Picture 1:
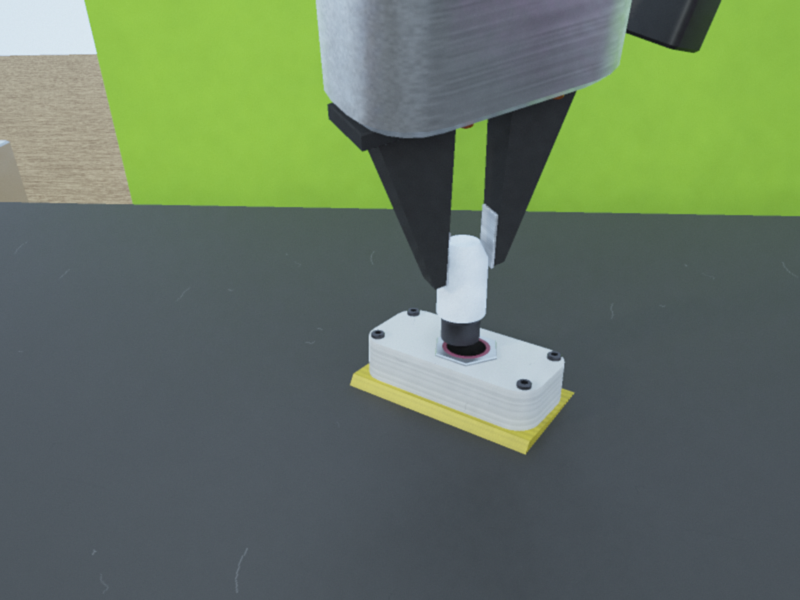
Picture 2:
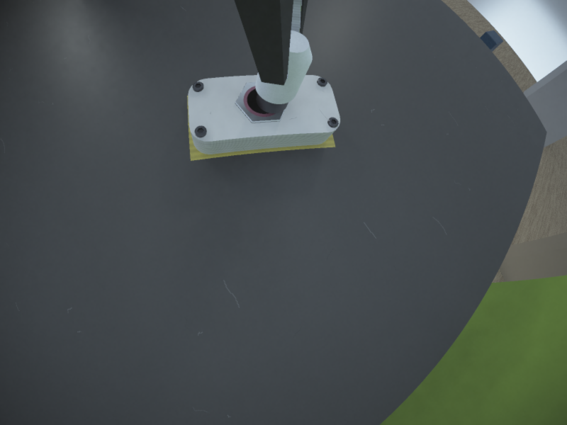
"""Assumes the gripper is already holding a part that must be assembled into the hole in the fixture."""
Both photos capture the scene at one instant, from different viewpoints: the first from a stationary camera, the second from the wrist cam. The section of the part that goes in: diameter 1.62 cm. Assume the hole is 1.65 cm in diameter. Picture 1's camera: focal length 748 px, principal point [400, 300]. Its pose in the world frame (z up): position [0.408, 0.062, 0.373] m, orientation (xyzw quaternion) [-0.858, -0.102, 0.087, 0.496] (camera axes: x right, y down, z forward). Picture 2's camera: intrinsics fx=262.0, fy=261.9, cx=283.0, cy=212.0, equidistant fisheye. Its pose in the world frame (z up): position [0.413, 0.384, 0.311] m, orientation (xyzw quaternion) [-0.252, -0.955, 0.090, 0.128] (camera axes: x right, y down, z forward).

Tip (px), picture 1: [459, 341]
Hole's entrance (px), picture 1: [466, 346]
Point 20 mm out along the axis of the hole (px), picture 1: [468, 302]
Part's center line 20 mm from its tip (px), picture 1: [461, 298]
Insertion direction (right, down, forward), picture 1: [-0.01, 0.91, 0.42]
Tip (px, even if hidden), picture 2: [271, 102]
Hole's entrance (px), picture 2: [262, 100]
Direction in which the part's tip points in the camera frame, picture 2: [-0.21, 0.17, 0.96]
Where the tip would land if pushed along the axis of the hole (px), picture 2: [271, 103]
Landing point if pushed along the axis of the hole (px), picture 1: [459, 342]
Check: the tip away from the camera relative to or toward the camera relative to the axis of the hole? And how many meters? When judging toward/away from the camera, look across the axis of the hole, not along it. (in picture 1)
0.004 m away
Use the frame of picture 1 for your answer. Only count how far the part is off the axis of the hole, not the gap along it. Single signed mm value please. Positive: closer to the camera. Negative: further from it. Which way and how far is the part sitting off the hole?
-4
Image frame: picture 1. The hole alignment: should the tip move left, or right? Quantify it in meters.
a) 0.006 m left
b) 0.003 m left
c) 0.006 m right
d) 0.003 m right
d
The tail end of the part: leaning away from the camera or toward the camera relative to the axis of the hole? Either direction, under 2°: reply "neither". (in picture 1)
neither
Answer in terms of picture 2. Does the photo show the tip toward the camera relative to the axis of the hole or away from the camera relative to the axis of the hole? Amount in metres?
0.000 m
